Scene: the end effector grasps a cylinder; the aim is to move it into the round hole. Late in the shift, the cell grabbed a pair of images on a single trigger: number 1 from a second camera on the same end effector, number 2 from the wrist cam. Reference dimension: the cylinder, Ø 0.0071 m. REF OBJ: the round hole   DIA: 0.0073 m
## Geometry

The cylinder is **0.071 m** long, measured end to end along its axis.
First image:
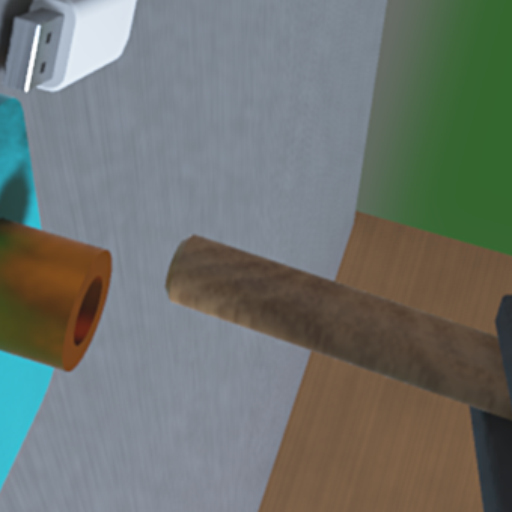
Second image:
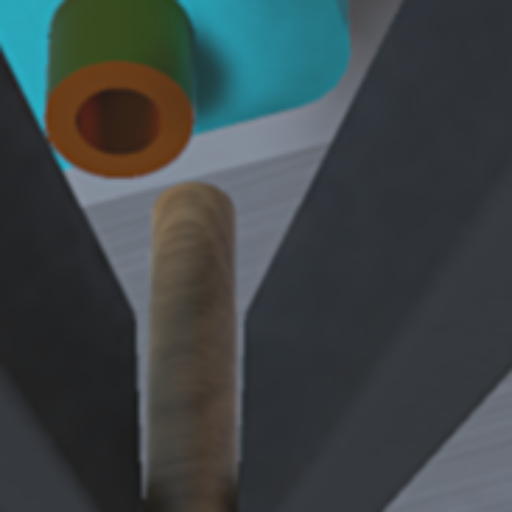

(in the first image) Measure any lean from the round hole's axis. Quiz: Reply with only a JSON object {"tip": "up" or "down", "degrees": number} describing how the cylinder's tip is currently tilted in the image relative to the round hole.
{"tip": "up", "degrees": 2}

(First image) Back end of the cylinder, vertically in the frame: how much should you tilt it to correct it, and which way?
2°, up

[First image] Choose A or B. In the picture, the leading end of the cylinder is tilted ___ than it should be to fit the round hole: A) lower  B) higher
B

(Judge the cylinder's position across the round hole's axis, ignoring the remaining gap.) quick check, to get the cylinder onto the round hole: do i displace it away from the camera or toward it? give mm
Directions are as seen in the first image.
away from the camera, 2 mm

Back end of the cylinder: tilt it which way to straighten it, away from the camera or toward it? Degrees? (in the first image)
Away from the camera, 2°

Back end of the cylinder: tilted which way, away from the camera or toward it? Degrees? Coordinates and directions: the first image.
Toward the camera, 2°

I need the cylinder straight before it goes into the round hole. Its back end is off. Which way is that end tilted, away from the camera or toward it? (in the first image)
Toward the camera.

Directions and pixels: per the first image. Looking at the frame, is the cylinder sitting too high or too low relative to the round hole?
Too high

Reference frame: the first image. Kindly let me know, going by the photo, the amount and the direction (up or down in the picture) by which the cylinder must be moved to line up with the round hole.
Down, 7 mm

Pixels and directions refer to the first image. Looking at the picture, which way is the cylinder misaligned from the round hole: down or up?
Up
